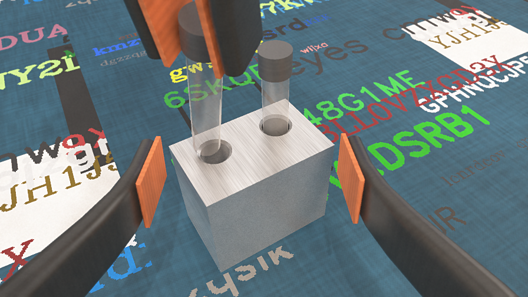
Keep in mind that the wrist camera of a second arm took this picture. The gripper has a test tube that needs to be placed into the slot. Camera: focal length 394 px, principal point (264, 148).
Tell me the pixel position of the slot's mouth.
(214, 151)
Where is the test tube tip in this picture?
(206, 145)
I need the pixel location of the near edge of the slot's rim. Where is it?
(216, 161)
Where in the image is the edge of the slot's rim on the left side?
(199, 153)
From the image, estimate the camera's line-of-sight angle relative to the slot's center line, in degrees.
45°
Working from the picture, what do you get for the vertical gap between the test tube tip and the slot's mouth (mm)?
2.1 mm
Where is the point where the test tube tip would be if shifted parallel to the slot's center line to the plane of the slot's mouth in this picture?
(207, 149)
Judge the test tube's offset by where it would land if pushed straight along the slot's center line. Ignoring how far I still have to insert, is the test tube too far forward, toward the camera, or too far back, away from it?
It's too far back.
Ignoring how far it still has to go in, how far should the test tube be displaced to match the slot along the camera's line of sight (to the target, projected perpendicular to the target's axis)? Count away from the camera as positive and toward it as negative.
-1.6 mm
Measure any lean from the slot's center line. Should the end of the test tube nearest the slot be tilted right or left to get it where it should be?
right
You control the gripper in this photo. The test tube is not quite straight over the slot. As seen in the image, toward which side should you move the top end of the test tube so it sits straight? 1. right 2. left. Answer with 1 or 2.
2
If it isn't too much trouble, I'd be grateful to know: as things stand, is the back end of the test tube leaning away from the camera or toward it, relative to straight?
Toward
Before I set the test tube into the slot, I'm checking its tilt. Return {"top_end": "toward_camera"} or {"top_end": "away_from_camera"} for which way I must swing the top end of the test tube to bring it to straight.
{"top_end": "away_from_camera"}
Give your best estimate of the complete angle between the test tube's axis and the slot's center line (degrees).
17°
